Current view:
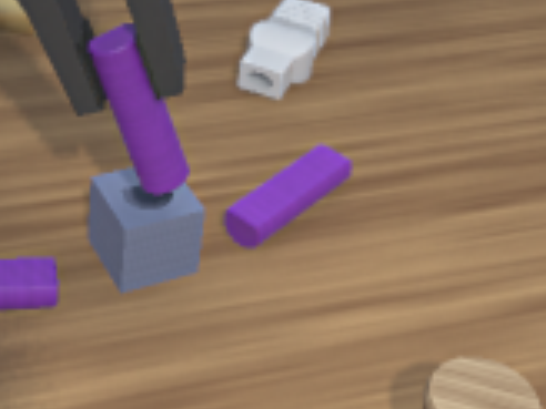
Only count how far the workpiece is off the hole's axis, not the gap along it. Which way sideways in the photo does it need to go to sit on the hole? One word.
left

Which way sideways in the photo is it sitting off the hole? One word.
right

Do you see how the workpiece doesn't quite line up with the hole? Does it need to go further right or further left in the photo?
It needs to go further left.

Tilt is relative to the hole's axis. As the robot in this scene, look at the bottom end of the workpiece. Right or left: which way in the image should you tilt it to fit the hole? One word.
left

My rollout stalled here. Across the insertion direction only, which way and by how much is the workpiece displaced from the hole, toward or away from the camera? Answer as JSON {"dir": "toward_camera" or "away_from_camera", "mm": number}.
{"dir": "toward_camera", "mm": 7.3}

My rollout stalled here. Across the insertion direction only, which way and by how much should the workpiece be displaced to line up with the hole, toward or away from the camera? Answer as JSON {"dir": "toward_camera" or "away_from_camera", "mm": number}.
{"dir": "away_from_camera", "mm": 7.3}
